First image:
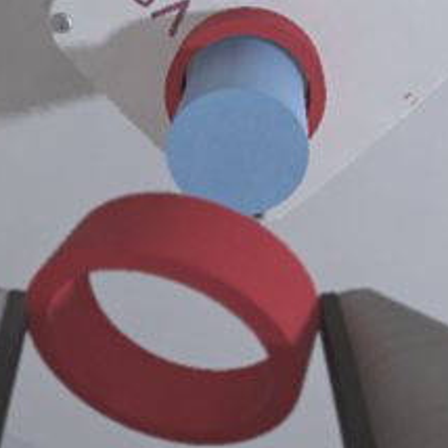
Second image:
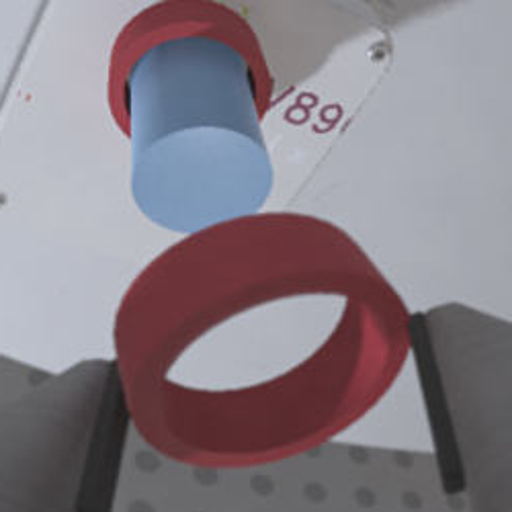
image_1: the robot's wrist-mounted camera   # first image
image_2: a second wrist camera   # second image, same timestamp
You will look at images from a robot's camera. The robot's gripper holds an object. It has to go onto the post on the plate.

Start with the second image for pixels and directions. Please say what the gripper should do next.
Swing the object's rear end 10° to the left and 7° further from the camera, pivoting on its leading end. Shift the object 2.8 mm to the left and 5.2 mm further from the camera. Then push it straight on.
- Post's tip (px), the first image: (237, 155)
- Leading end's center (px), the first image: (187, 298)
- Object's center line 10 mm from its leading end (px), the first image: (157, 354)
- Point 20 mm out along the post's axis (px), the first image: (227, 219)
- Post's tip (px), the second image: (202, 184)
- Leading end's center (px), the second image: (247, 319)
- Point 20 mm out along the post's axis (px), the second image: (217, 278)
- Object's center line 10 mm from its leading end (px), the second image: (276, 378)
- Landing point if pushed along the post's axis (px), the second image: (216, 156)
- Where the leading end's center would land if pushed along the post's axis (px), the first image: (213, 179)
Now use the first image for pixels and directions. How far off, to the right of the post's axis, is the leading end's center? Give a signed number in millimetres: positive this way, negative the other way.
-3.0
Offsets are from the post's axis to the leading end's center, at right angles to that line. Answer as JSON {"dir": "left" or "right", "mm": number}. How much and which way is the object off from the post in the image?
{"dir": "left", "mm": 3.0}
